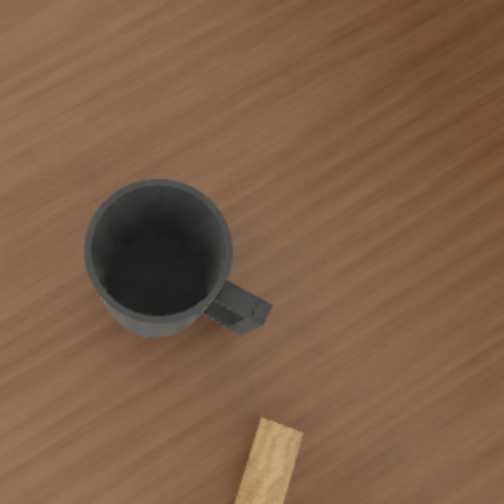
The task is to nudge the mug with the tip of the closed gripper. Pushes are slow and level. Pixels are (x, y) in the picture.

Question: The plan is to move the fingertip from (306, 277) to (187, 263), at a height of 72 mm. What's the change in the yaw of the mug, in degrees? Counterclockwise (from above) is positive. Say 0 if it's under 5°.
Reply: 0
